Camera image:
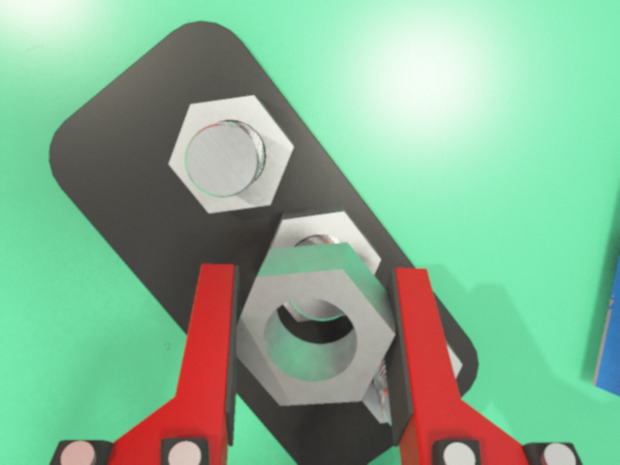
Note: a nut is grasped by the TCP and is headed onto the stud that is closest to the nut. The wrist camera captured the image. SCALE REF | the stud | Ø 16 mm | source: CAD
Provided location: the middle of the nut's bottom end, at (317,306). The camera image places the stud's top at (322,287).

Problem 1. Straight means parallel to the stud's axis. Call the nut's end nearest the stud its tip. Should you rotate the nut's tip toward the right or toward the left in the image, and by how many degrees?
Toward the left, 8°

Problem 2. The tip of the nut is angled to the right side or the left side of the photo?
It is angled to the right side.

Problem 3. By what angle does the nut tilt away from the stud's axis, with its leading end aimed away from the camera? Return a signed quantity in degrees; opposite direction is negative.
-8

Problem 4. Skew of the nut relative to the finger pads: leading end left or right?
right

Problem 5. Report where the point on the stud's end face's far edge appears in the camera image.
(325,319)

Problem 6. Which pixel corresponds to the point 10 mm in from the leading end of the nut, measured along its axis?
(312,330)

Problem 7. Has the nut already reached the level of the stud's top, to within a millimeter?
no

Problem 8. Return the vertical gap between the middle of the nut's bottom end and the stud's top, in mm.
13.8

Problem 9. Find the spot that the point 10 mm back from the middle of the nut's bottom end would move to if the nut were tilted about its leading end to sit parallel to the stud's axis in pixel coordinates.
(319,323)

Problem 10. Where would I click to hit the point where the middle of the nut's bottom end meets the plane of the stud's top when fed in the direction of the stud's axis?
(316,287)
